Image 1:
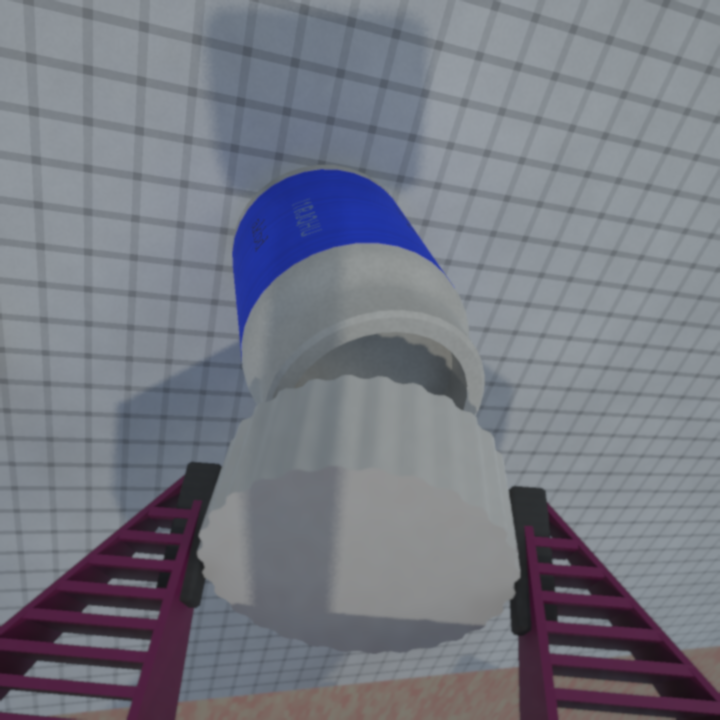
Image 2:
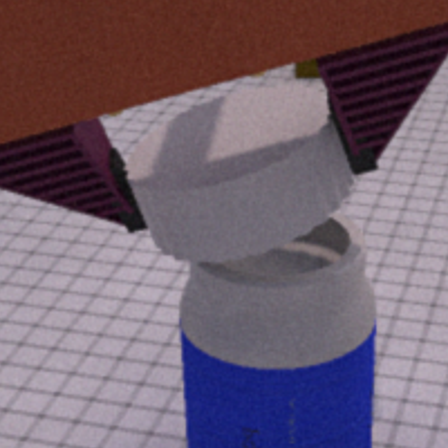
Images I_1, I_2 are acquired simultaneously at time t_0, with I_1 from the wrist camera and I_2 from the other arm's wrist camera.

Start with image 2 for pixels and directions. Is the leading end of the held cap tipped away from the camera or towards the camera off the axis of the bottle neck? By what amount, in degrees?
0°
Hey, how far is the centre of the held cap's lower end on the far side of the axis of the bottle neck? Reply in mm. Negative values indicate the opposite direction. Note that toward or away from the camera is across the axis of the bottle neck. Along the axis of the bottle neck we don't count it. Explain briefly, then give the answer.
Image 2: leading end at [252, 204], bottle neck at [277, 239]
Image 1: leading end at [364, 481], bottle neck at [378, 409]
Let g be the gap along the axis, d the offset away from image 2's camera, and s the offset to the right in image 2
s ≈ -6.4 mm
In image 2 it looks 9.3 mm out along the axis: 0.88 g + 0.47 d + 0.01 s = 9.3
In image 1 it looks 12.5 mm out along the axis: 0.69 g - 0.7 d + 0.17 s = 12.5
Solving: g = 13.8 mm, d = -5.8 mm
=> -5.8
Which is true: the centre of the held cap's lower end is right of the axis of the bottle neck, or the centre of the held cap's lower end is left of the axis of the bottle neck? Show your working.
Leading end at [252, 204], bottle neck at [277, 239]
Gap along the axis ≈ 13.8 mm
Pushed straight on, it lands at [253, 250]
Its miss has a component of 23.6 px left
Scale that way ≈ 3.69 px/mm
Offset = 23.6 / 3.69 = 6.4 mm
=> Left
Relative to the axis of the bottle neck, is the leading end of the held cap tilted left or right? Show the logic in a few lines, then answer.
Leading end at [252, 204]
20 mm back along its center line: [228, 137]
If it were straight, that would be at [251, 134]
The difference has a component of 22.6 px left
At about 3.93 px/mm, that's 22.6 / 3.93 = 5.8 mm
Its rear end leans asin(5.8 / 20) = 17° that way, so its leading end points right
=> Right
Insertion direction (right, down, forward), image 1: [-0.22, -0.58, 0.79]
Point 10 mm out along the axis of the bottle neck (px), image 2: [276, 206]
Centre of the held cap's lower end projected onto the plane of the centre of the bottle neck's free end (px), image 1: [351, 434]
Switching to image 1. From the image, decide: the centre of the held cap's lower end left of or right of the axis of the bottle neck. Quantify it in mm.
Left, 7.4 mm
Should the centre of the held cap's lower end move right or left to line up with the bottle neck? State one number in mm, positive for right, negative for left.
7.4
